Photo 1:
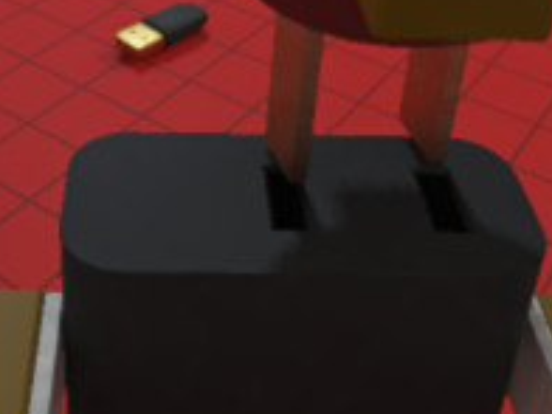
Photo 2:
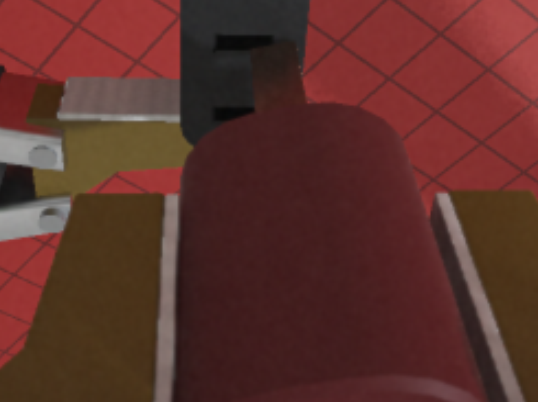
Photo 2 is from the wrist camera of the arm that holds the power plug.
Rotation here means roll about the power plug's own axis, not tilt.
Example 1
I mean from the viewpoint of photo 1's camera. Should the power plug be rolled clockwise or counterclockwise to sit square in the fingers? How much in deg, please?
clockwise, 14 degrees
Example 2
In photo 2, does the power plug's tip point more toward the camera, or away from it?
away
